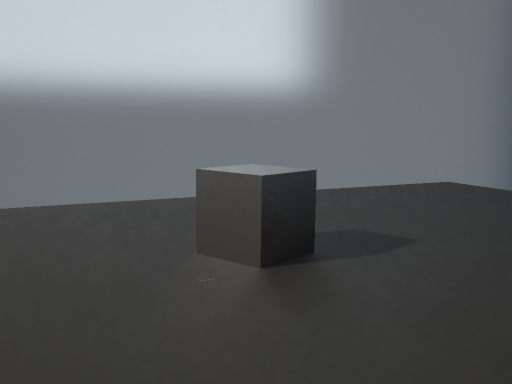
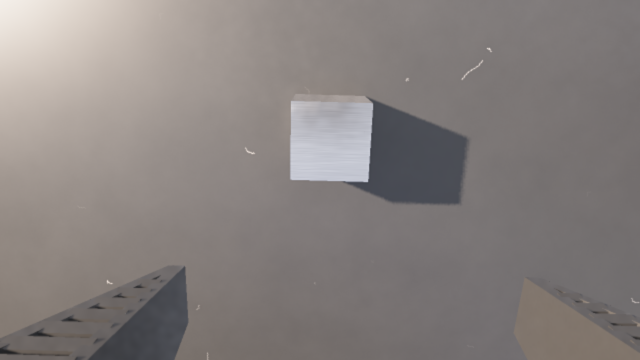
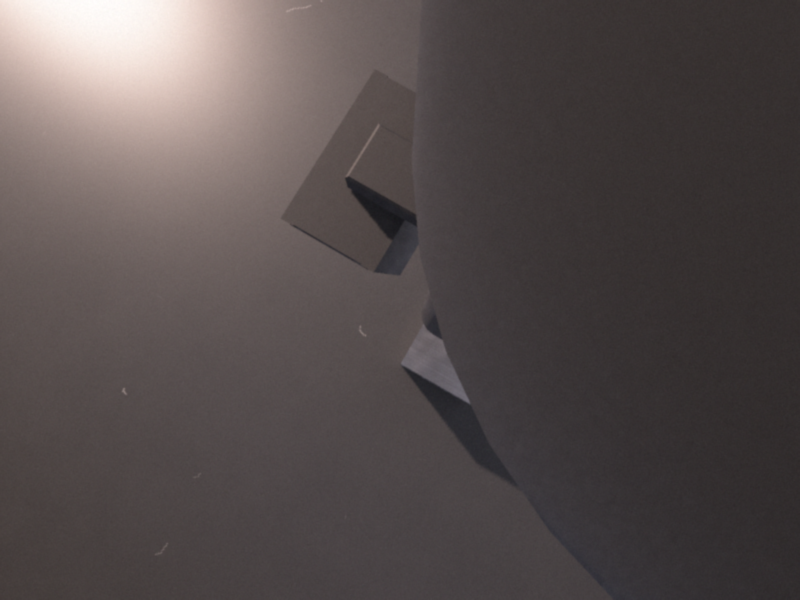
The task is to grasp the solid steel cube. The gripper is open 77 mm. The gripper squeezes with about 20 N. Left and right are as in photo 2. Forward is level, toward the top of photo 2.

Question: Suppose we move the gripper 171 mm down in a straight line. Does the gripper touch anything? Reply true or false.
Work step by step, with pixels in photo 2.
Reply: Path of the gripper's tip: [353, 300] to [332, 147]
Height above the table: 237 mm to 66 mm
Nothing is in the way.
Answer: false
